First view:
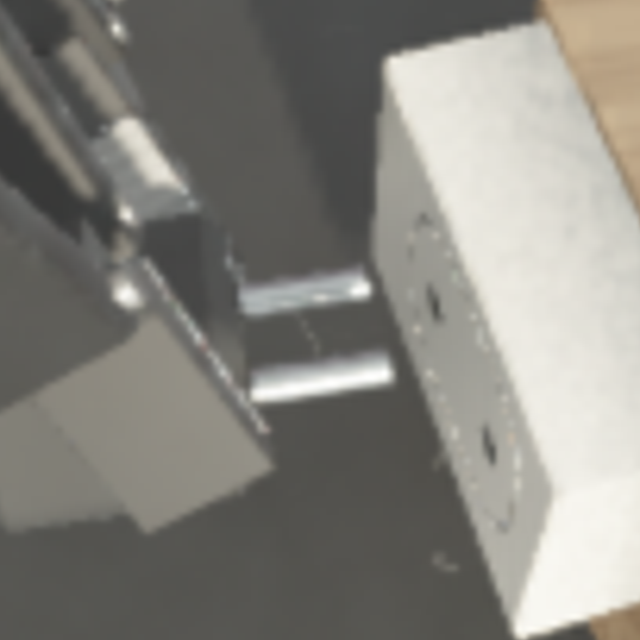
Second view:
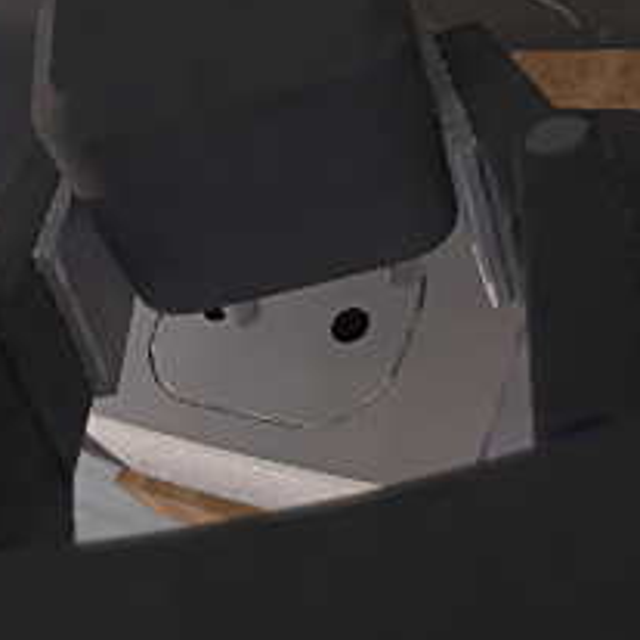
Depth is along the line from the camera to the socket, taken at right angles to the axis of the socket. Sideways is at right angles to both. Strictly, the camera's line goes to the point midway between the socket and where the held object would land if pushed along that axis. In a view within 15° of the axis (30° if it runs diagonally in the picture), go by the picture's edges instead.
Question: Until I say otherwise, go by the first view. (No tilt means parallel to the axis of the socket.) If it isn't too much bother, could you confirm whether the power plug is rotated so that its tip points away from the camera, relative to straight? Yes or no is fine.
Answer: No
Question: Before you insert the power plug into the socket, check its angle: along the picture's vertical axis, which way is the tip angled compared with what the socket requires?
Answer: Down
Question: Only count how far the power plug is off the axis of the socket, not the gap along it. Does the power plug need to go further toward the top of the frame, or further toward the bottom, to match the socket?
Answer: Further toward the bottom
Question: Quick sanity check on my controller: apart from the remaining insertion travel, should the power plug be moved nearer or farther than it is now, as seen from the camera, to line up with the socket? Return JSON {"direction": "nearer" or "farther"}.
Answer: {"direction": "nearer"}
